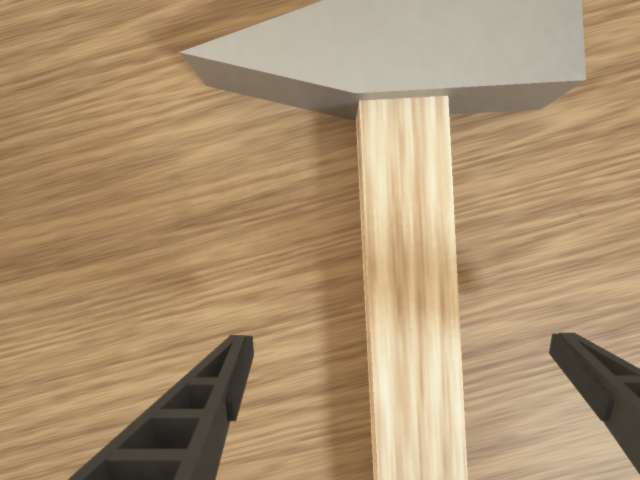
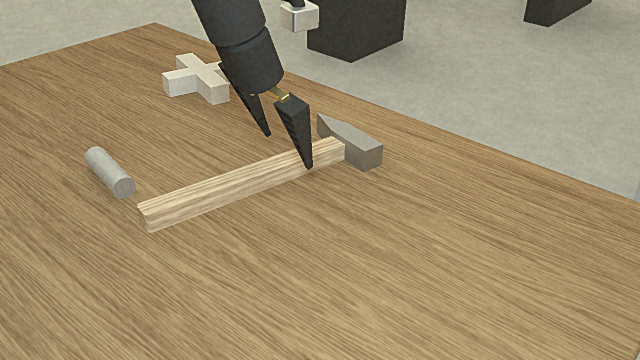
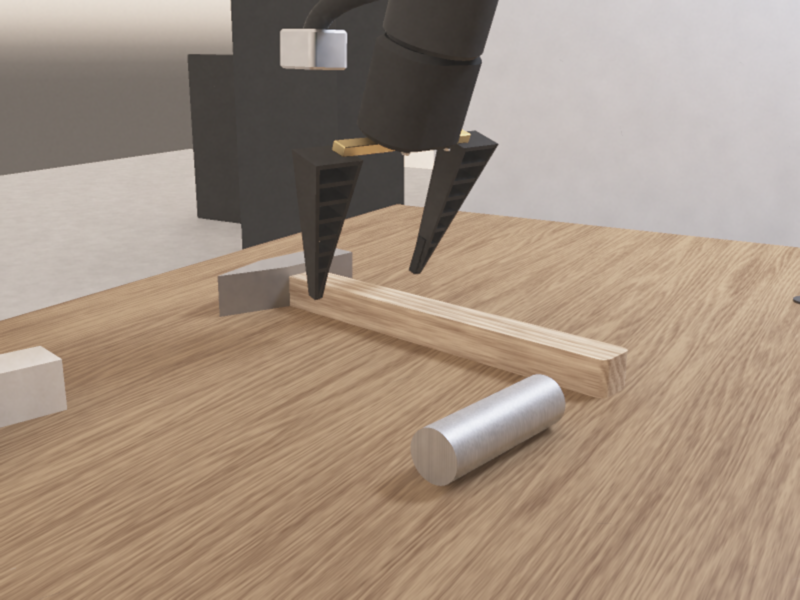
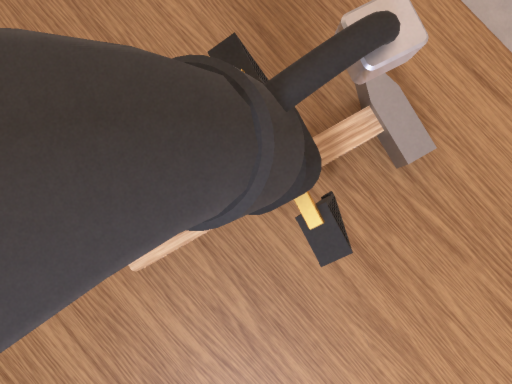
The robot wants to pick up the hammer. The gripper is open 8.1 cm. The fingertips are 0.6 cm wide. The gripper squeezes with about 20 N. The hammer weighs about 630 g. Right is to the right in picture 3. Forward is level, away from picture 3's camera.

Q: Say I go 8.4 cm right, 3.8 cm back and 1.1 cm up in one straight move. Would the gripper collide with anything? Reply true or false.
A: false
